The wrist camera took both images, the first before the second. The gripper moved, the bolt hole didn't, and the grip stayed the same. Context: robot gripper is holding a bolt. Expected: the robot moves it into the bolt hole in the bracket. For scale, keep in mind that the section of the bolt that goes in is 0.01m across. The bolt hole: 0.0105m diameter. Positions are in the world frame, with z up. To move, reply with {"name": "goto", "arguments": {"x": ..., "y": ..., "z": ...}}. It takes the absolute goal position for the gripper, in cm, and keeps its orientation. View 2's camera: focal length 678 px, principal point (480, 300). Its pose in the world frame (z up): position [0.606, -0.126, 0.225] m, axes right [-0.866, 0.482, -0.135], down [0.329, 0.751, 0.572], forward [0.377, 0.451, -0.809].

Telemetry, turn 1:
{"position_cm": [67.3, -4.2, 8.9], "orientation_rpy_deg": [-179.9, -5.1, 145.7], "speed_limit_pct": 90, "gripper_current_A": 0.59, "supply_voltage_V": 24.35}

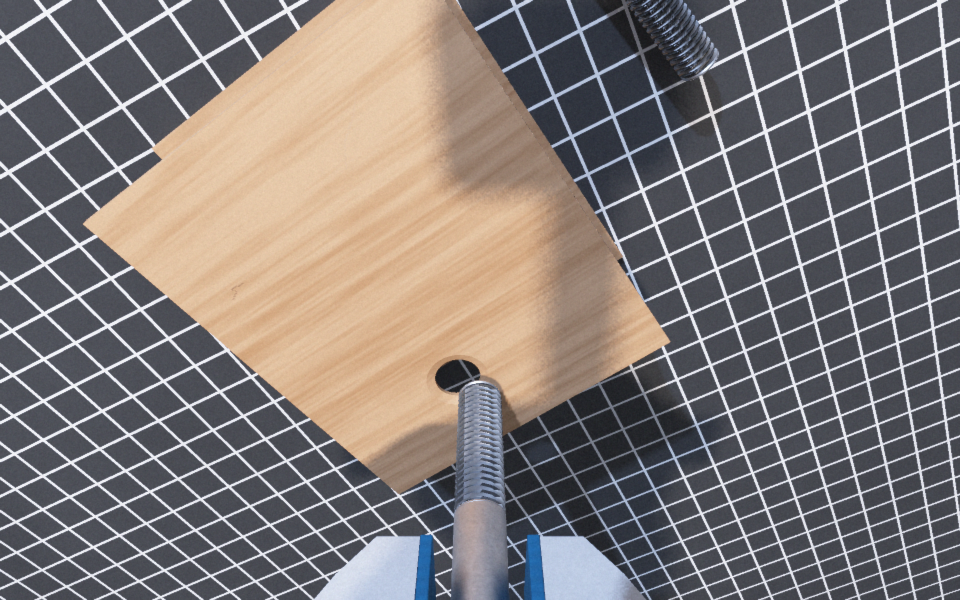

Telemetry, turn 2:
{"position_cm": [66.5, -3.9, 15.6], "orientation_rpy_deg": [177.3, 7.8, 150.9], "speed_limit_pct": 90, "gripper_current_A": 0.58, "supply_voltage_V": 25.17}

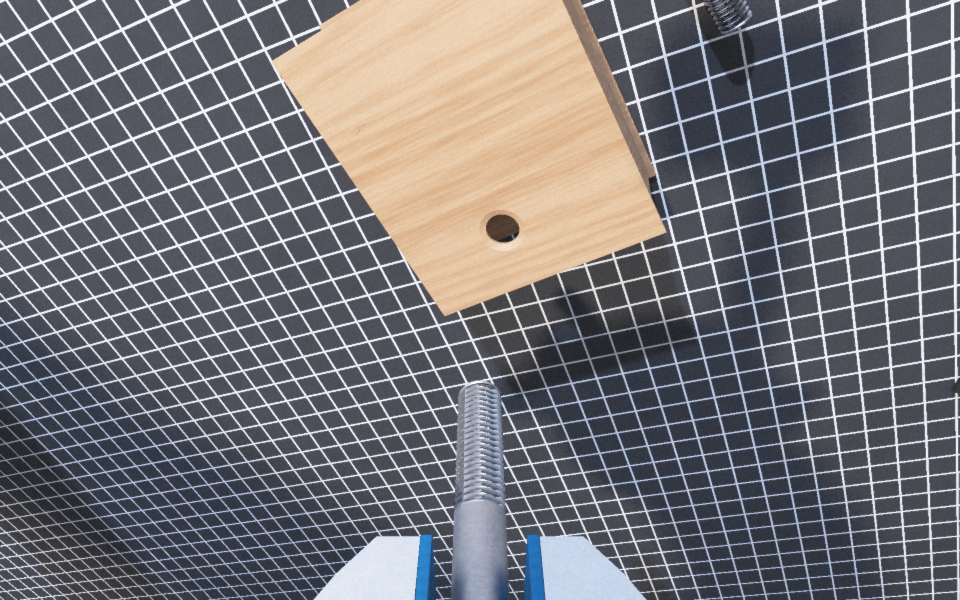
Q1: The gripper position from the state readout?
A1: [66.5, -3.9, 15.6]

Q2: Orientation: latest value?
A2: [177.3, 7.8, 150.9]

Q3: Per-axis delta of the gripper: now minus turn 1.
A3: [-0.8, 0.3, 6.7]
